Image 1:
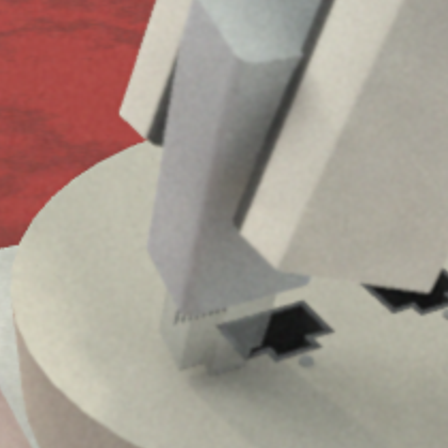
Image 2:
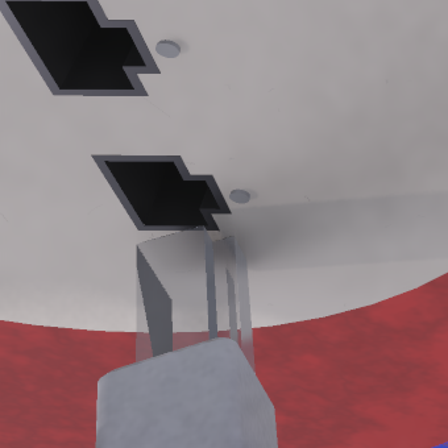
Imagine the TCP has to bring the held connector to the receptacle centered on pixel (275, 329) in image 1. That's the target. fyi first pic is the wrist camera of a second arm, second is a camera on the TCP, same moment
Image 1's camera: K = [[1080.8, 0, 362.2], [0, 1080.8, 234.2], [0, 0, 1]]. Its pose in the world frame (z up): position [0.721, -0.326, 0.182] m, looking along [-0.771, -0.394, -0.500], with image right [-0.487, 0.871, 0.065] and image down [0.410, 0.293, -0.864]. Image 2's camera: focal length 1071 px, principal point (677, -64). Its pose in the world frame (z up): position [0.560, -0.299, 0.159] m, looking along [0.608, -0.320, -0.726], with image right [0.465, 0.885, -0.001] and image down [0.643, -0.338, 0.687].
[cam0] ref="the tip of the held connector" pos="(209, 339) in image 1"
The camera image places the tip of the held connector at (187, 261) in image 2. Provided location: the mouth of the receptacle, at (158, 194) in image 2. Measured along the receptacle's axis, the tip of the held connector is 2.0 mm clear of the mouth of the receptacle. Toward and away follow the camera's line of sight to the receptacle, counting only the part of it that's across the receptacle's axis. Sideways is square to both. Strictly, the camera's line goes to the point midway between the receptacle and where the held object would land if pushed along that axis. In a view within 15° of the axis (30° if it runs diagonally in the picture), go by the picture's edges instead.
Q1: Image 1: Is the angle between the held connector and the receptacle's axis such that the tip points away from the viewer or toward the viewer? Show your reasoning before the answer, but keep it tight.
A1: If it were straight, the held connector would be seen about 54° from end-on
It's seen about 37° from end-on
Its back end leans 54 - 37 = 17° toward the viewer, so its tip points away from the viewer
Answer: away
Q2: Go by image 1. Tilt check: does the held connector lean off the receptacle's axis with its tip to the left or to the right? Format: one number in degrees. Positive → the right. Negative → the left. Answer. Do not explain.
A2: -9
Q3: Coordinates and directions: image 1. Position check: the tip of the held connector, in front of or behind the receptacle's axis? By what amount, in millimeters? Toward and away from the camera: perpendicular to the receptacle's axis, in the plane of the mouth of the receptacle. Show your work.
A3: Image 1: tip at (209, 339), receptacle at (275, 329)
Image 2: tip at (187, 261), receptacle at (158, 194)
Let g be the gap along the axis, d the offset away from image 1's camera, and s the offset to the right in image 1
s ≈ -8.6 mm
In image 1 it looks -1.5 mm out along the axis: 0.82 g + 0.58 d + 0.02 s = -1.5
In image 2 it looks 5.3 mm across the axis (right is positive): -1.0 d - 0.02 s = 5.3
Solving: g = 2.0 mm, d = -5.1 mm
Answer: 5.1 mm in front
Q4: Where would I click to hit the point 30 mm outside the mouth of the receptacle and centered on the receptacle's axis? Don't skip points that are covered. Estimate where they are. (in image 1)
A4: (281, 126)
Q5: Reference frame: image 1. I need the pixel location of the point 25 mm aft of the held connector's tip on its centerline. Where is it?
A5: (243, 209)
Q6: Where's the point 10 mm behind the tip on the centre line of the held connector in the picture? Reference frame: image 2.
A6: (190, 345)
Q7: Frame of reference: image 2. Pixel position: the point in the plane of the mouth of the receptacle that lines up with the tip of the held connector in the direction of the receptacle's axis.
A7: (193, 245)
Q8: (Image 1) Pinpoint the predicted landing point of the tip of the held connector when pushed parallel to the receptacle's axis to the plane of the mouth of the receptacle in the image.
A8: (209, 351)
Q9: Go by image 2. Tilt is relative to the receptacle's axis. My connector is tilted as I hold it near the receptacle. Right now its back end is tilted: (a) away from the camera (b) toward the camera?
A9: b
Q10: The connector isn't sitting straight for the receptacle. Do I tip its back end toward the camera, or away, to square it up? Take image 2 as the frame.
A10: Away
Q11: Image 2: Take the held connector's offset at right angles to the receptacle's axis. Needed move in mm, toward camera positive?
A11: 8.6 mm
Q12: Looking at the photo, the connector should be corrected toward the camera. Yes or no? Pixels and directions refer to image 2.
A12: Yes
